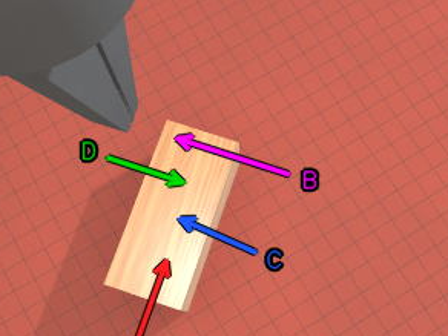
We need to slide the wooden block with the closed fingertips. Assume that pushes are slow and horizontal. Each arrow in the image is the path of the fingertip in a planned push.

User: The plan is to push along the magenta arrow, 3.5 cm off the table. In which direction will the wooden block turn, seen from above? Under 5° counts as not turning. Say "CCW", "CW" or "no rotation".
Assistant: CCW
